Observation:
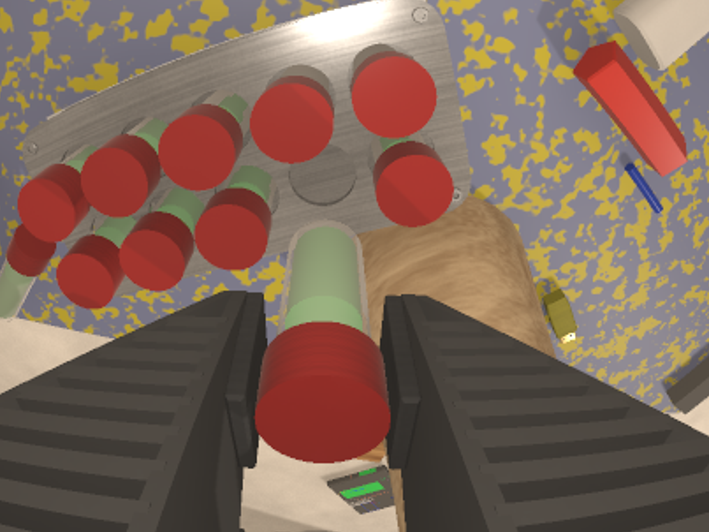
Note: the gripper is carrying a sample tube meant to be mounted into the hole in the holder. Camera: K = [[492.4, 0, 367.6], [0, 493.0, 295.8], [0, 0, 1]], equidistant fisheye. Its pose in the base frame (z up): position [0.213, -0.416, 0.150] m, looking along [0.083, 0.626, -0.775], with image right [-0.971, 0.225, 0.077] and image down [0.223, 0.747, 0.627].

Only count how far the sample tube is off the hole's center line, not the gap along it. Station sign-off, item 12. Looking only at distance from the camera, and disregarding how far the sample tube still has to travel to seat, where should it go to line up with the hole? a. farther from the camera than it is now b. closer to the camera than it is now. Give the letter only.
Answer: b
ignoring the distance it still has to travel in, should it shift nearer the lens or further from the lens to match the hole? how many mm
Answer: nearer the lens, 0.9 mm
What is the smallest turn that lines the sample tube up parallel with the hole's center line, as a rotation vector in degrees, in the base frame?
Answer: [0, 0, 0]
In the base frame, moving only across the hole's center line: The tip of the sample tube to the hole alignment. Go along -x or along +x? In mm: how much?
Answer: +x, 1.1 mm
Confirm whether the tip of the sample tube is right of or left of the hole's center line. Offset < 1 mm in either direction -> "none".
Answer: Right
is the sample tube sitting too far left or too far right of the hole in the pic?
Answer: too far right
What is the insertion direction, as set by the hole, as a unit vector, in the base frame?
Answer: [0.00, 0.07, -1.00]
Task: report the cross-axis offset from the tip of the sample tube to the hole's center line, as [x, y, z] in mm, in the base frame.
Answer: [1.1, -1.3, -0.1]
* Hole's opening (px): [322, 175]
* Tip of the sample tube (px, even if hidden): [325, 250]
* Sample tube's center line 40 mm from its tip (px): [322, 393]
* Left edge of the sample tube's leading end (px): [292, 249]
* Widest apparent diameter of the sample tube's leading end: 65 px
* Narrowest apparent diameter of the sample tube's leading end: 57 px
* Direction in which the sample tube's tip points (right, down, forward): [-0.06, -0.57, 0.82]
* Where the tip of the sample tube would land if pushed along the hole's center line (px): [327, 178]
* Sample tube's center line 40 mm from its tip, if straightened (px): [322, 393]
